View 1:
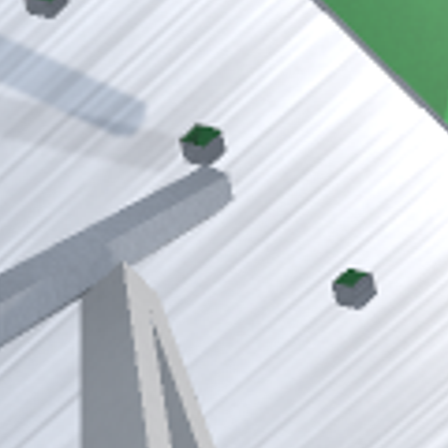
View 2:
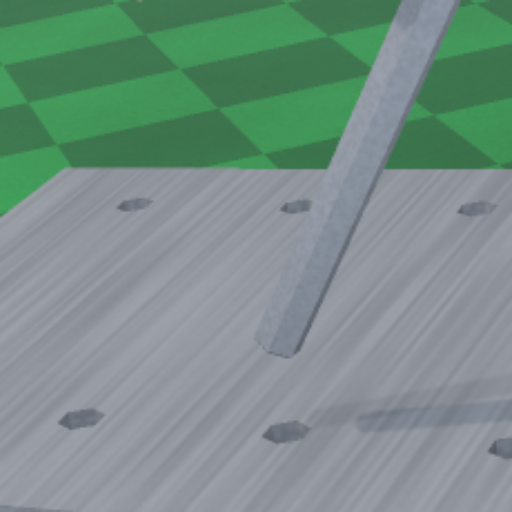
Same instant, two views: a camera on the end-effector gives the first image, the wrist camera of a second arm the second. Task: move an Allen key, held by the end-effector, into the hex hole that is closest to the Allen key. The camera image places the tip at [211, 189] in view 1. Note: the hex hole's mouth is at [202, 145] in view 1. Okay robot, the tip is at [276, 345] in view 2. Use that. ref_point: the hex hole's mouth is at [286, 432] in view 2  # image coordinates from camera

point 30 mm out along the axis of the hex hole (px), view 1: [241, 324]
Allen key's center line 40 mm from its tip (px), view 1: [31, 292]
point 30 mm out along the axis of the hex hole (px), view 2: [245, 95]
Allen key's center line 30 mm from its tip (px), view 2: [421, 22]
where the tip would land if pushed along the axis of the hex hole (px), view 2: [286, 431]
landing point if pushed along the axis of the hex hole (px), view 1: [202, 146]
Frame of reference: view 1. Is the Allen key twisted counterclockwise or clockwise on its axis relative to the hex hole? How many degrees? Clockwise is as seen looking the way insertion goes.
0°
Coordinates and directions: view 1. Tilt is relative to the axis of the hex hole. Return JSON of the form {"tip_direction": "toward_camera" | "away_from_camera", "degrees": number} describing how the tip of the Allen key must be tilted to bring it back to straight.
{"tip_direction": "toward_camera", "degrees": 22}
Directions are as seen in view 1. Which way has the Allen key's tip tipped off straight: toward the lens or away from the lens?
Away from the lens, by 22°.
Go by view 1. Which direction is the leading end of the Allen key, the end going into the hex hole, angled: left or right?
right
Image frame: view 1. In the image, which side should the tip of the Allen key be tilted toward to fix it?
Left
